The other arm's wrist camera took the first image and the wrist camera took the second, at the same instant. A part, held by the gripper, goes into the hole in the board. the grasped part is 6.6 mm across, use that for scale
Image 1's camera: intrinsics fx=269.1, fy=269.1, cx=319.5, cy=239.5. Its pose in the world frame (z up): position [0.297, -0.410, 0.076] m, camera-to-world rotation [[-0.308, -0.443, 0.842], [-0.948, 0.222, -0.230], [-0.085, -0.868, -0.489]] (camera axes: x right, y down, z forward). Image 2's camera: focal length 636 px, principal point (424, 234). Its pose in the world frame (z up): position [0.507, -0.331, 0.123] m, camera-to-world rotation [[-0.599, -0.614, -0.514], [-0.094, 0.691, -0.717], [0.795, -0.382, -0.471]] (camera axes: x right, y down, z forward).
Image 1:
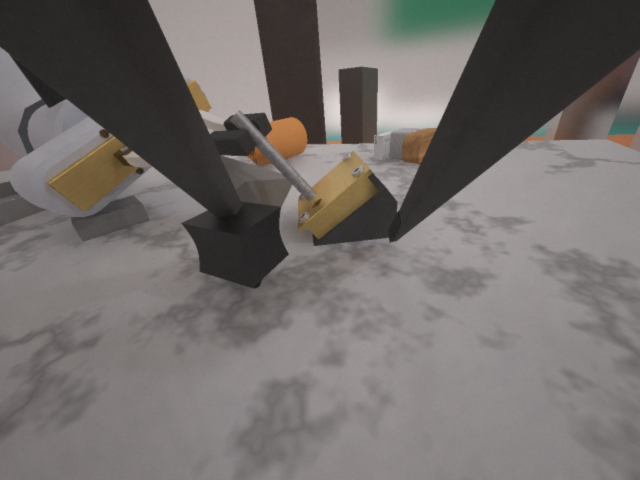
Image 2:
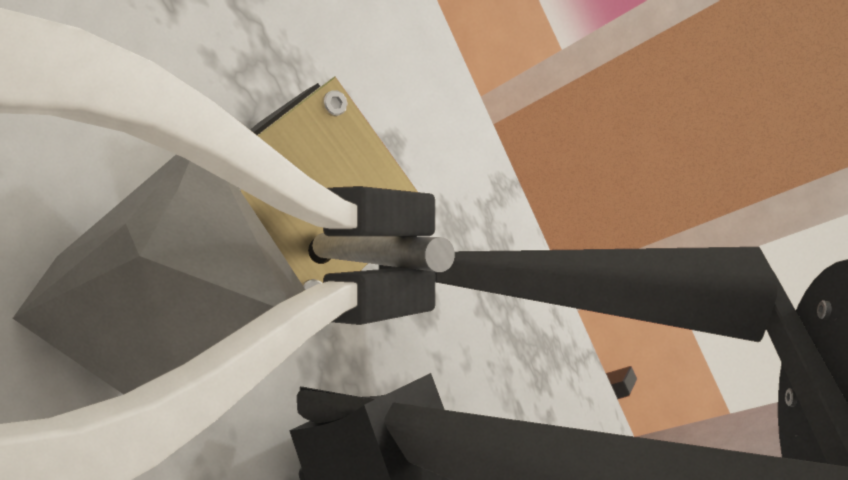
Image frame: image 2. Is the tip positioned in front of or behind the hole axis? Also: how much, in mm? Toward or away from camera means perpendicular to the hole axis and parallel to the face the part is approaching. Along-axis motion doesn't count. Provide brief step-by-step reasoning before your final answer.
Image 2: tip at (324, 245), hole at (321, 250)
Image 1: tip at (312, 197), hole at (316, 203)
Let g be the gap along the axis, d the offset away from image 2's camera, and s the offset downward in image 2
s ≈ -1.4 mm
In image 2 it looks 0.7 mm out along the axis: 0.36 g + 0.93 d + 0.01 s = 0.7
In image 1 it looks 4.3 mm out along the axis: 0.95 g - 0.26 d - 0.17 s = 4.3
Solving: g = 4.1 mm, d = -0.8 mm
Final answer: In front, 0.8 mm
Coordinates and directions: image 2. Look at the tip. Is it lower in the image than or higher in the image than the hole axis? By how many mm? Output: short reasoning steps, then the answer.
Tip at (324, 245), hole at (321, 250)
Gap along the axis ≈ 4.0 mm
Pushed straight in, it lands at (318, 245)
Its miss has a component of 5.1 px toward the top of the picture
Scale that way ≈ 3.75 px/mm
Offset = 5.1 / 3.75 = 1.4 mm
Final answer: Higher, 1.4 mm
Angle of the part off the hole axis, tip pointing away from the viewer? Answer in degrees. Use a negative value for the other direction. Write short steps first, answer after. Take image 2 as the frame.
Tip at (324, 245)
50 mm back along its center line: (425, 253)
If it were straight, that would be at (419, 249)
The difference has a component of 6.0 px away from the viewer
At about 4.47 px/mm, that's 6.0 / 4.47 = 1.3 mm
Its tail end leans asin(1.3 / 50) = 1° that way, so its tip points toward the viewer
Final answer: -1
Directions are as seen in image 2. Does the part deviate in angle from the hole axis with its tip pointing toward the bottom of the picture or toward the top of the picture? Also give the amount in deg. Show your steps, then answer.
Tip at (324, 245)
50 mm back along its center line: (425, 253)
If it were straight, that would be at (419, 249)
The difference has a component of 3.9 px toward the bottom of the picture
At about 5.17 px/mm, that's 3.9 / 5.17 = 0.8 mm
Its tail end leans asin(0.8 / 50) = 1° that way, so its tip points toward the top of the picture
Final answer: Up, 1°
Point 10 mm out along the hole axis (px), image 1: (304, 190)
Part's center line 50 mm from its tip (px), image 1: (243, 124)
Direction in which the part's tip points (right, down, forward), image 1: [0.65, 0.63, 0.43]
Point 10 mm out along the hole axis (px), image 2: (335, 251)
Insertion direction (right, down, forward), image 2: [-0.50, 0.00, 0.86]
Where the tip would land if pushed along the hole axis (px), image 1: (317, 202)
